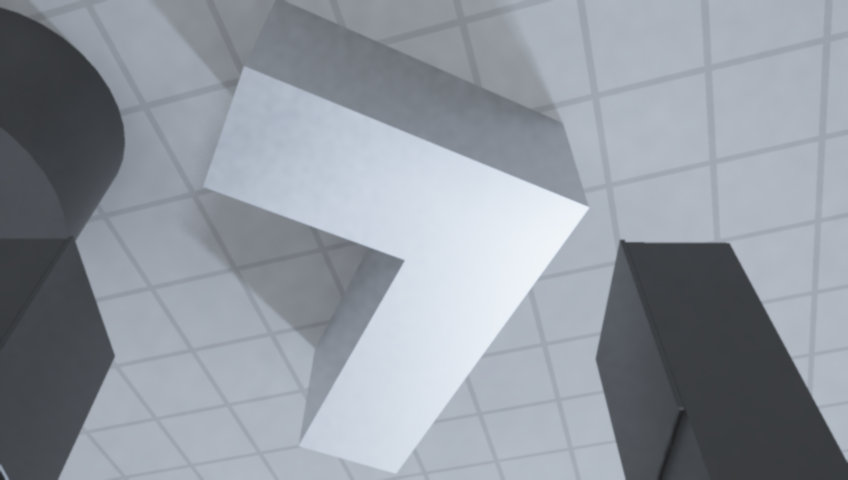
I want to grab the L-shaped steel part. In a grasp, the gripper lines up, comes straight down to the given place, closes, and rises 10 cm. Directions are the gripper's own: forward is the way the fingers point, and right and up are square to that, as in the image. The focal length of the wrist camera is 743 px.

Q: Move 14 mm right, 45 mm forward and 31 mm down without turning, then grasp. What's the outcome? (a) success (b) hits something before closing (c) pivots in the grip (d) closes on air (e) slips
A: a

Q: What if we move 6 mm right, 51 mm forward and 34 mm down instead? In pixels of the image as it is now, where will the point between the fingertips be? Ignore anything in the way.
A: (405, 264)

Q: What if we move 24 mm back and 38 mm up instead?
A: (303, 143)
